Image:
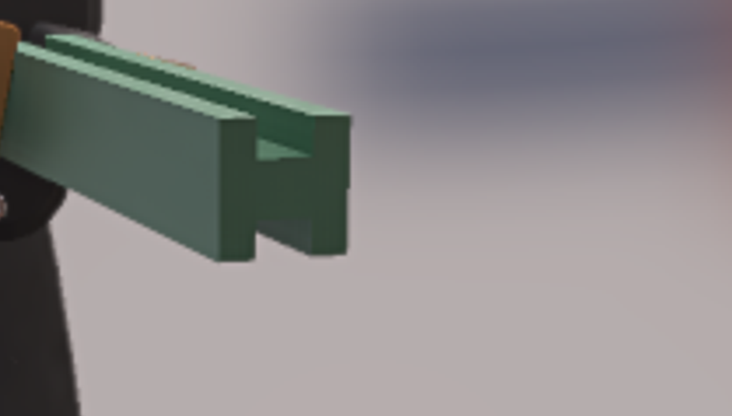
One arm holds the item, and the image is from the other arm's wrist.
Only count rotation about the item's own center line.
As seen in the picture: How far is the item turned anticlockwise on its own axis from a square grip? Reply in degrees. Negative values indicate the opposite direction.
+13
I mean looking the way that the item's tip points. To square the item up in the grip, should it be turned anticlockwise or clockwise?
anticlockwise
